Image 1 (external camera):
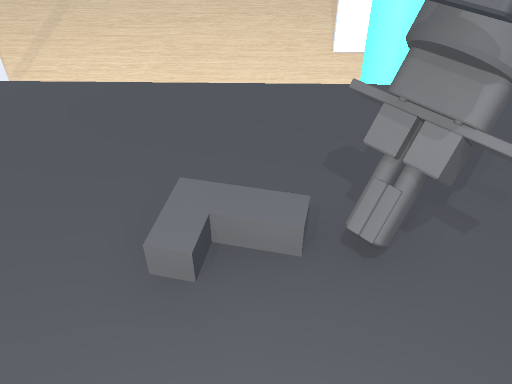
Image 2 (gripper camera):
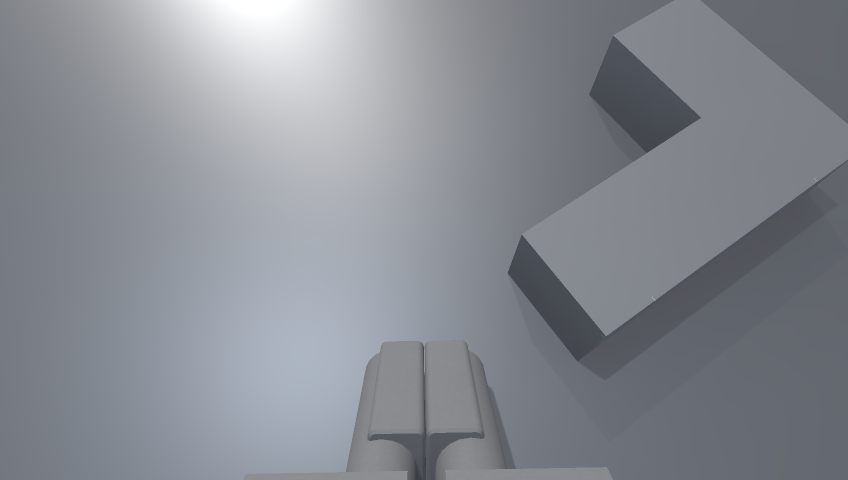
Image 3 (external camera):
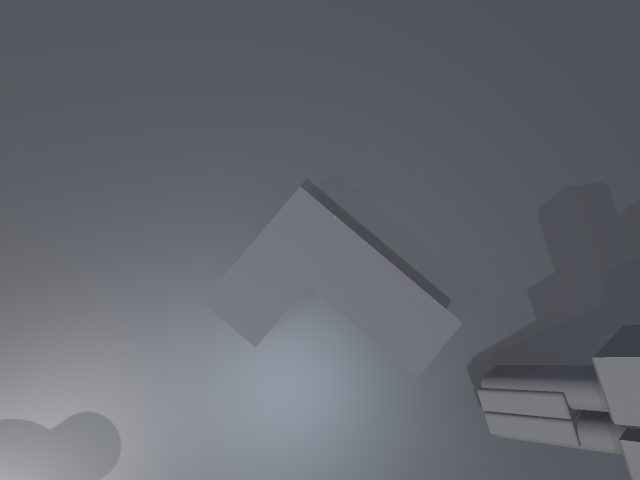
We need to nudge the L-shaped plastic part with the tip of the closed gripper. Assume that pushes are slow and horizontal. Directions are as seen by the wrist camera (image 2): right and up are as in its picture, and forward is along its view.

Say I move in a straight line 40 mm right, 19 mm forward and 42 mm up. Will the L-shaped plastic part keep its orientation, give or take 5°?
No.

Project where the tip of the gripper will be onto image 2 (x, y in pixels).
[578, 205]

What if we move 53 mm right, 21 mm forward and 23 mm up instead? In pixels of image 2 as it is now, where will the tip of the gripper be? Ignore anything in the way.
[628, 278]

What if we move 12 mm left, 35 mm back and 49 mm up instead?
[351, 147]

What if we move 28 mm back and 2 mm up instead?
[425, 422]
